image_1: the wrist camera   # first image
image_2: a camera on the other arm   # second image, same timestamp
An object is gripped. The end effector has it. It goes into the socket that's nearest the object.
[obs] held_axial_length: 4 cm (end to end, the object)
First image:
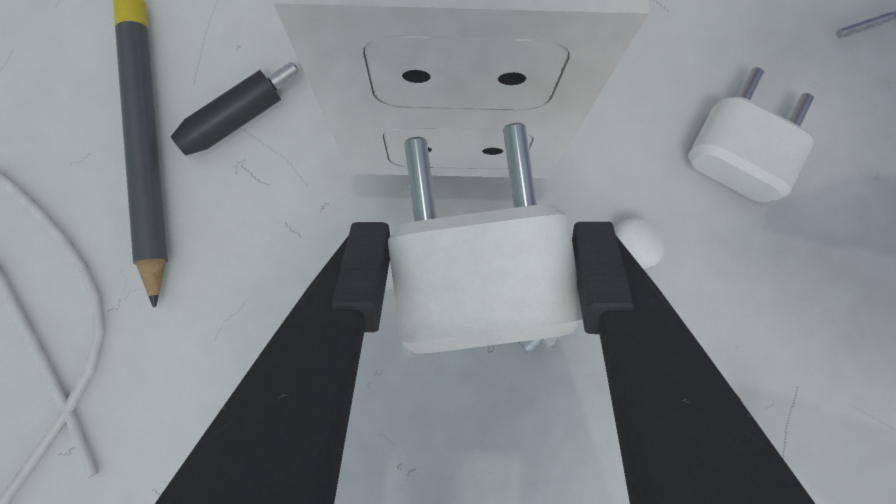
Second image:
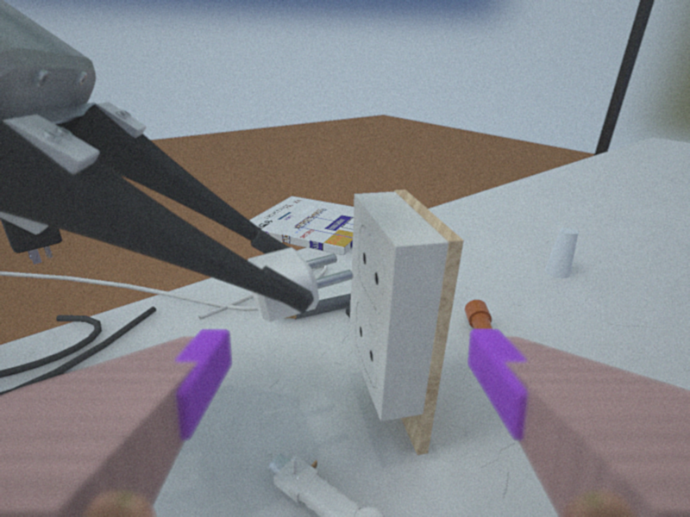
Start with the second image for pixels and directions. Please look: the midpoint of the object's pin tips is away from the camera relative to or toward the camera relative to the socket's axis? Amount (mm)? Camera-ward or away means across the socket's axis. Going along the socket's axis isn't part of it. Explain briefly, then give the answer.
The second image: leading end at (343, 265), socket at (370, 268)
The first image: leading end at (464, 132), socket at (464, 77)
Let g be the gap along the axis, d the offset away from the second image's camera, and s the offset downward in the second image
s ≈ -2.2 mm
In the second image it looks 11.6 mm out along the axis: 0.96 g + 0.27 d = 11.6
In the first image it looks 0.1 mm across the axis (right is positive): -0.89 d + 0.45 s = 0.1
Solving: g = 12.4 mm, d = -1.2 mm
Answer: Toward, 1.2 mm
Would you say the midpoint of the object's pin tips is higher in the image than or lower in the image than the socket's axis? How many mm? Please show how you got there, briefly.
Leading end at (343, 265), socket at (370, 268)
Gap along the axis ≈ 12.4 mm
Pushed straight in, it lands at (370, 263)
Its miss has a component of 5.0 px up in the image
Scale that way ≈ 2.25 px/mm
Offset = 5.0 / 2.25 = 2.2 mm
Answer: Higher, 2.2 mm
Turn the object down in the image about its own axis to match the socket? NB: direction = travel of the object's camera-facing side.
Yes
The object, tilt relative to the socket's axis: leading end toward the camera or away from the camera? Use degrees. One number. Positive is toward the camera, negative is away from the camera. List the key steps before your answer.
If it were straight, the object would be seen about 78° from end-on
It's seen about 74° from end-on
Its back end leans 78 - 74 = 4° toward the camera, so its leading end points away from the camera
Answer: -4
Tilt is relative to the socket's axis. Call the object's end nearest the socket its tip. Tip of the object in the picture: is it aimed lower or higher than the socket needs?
higher
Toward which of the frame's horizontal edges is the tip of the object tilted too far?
Toward the top edge
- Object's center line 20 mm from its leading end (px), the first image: (478, 235)
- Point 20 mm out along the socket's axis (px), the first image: (463, 174)
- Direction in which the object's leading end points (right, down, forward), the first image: [-0.13, -0.99, 0.06]
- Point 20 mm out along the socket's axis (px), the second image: (326, 272)
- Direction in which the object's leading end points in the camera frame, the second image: [0.92, -0.25, 0.29]
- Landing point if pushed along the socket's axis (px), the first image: (465, 71)
